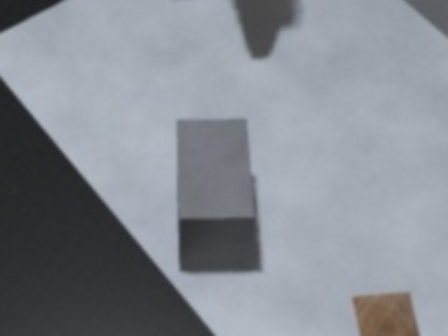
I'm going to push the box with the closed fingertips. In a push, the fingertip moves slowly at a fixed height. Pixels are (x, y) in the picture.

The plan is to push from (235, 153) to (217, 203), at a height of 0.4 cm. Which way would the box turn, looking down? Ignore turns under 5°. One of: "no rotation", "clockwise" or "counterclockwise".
no rotation
